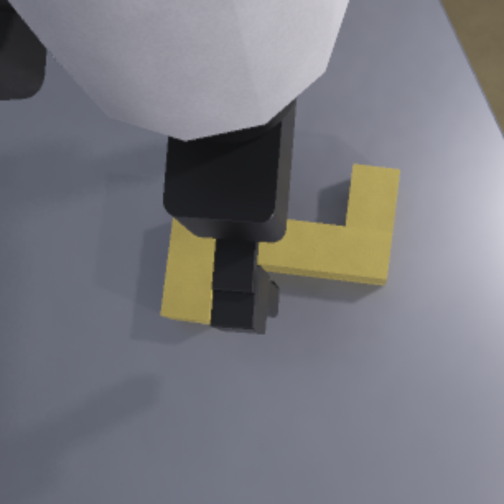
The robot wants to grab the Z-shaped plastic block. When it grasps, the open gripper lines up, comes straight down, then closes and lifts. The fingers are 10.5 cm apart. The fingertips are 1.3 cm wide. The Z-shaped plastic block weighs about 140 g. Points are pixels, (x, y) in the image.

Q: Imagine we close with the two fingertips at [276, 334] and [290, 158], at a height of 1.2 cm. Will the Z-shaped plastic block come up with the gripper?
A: Yes
